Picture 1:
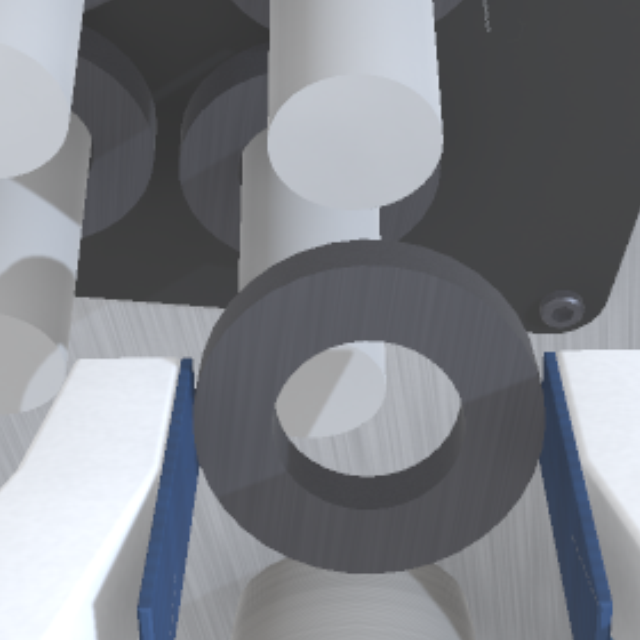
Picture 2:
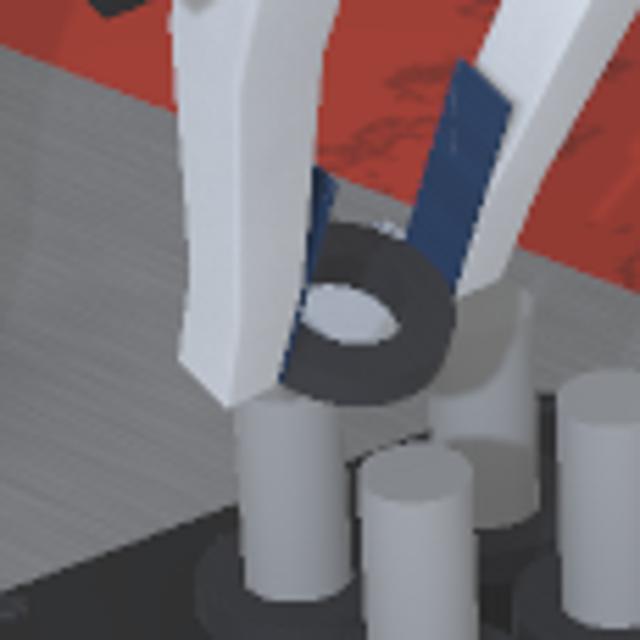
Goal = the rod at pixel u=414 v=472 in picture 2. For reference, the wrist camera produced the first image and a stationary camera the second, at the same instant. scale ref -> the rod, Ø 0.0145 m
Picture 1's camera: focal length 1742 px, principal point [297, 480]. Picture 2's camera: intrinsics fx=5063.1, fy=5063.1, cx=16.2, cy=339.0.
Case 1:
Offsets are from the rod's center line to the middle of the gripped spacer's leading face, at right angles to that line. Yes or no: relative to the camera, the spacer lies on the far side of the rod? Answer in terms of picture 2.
Yes
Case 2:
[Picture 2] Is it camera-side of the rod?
No.
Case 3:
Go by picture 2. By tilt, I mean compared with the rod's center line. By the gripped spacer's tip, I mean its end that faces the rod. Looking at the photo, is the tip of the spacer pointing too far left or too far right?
It's pointing too far left.
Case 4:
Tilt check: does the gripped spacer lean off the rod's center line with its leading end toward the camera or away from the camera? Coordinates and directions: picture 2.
away
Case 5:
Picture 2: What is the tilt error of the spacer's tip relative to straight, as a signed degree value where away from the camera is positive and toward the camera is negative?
+16°
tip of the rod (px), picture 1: [355, 144]
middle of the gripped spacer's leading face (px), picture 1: [367, 396]
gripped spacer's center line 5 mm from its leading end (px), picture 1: [368, 425]
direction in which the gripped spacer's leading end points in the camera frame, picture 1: [0.02, -0.51, 0.86]
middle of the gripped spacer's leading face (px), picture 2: [340, 328]
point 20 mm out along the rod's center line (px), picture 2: [408, 337]
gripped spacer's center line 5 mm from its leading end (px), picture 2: [347, 301]
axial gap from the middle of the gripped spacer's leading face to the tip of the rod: 16.6 mm
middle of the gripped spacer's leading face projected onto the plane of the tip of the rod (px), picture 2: [346, 438]
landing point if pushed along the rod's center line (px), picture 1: [363, 254]
